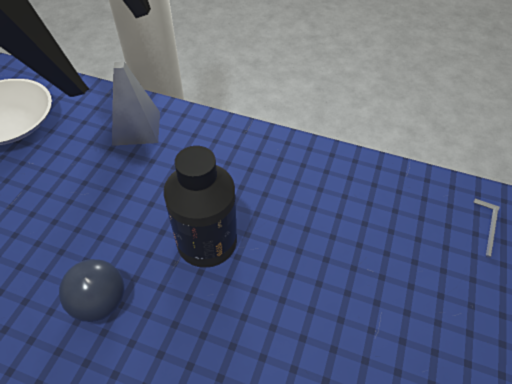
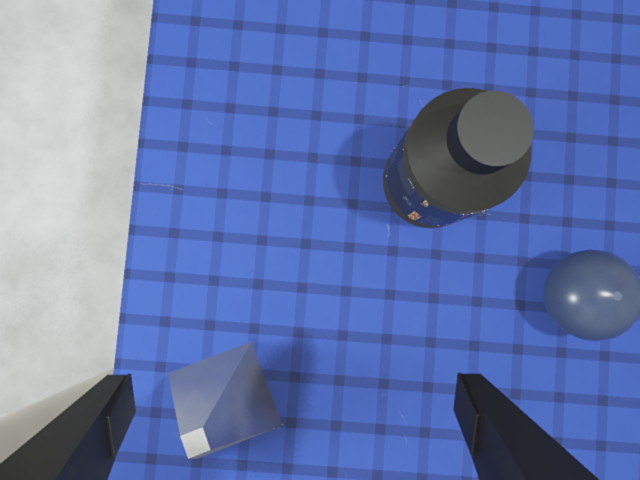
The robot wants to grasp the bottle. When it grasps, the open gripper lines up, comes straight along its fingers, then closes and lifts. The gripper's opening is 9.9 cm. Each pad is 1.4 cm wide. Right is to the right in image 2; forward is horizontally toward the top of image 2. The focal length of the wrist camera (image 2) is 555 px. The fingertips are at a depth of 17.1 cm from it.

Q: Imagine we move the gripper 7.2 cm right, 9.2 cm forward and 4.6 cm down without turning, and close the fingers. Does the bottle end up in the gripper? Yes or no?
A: Yes
